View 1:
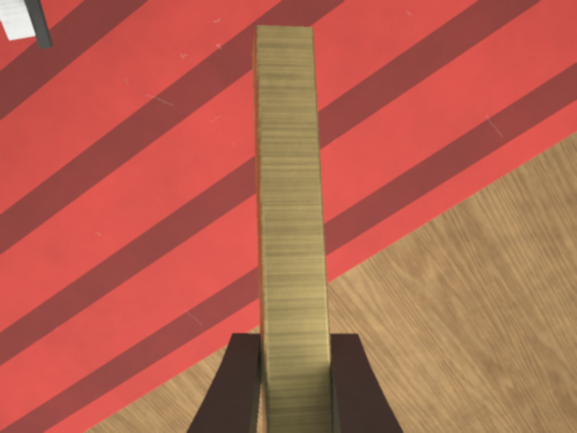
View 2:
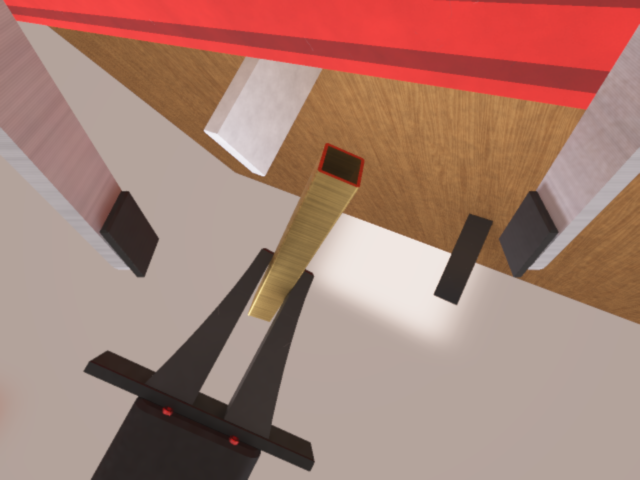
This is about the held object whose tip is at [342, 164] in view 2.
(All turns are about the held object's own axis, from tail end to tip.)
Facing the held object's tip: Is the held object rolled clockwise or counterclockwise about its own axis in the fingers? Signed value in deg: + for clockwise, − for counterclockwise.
-8
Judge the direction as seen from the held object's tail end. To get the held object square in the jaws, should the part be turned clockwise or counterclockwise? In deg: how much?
8 deg counterclockwise
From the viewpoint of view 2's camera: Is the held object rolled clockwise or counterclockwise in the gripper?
counterclockwise
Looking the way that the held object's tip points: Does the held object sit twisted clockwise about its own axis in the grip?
yes
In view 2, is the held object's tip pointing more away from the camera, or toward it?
toward
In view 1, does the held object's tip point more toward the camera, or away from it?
away
